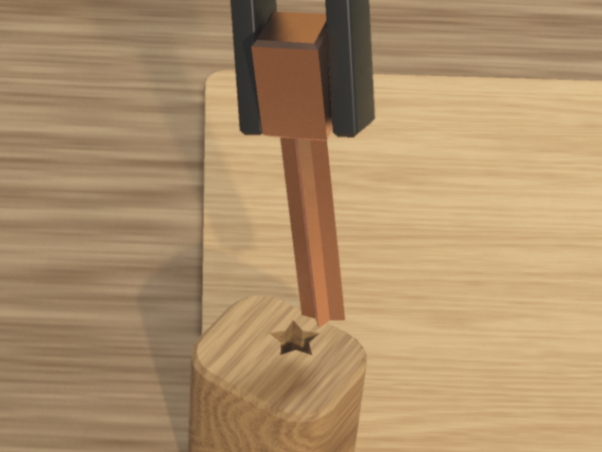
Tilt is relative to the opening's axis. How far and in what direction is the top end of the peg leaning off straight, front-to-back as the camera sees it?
4.5° away from the camera
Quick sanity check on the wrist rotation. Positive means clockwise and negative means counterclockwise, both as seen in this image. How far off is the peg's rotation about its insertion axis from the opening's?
-16.1°
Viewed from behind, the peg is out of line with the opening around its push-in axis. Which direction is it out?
Counterclockwise
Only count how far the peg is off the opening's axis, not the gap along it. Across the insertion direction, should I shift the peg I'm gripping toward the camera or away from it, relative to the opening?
I should shift it away from the camera.
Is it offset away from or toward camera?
Toward
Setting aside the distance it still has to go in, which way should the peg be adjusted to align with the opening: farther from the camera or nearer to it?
Farther
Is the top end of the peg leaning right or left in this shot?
Left.
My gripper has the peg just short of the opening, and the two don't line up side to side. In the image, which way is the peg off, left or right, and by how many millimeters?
Right, 6 mm
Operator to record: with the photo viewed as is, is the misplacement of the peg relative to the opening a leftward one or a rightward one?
Rightward
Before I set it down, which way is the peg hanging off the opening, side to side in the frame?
Right
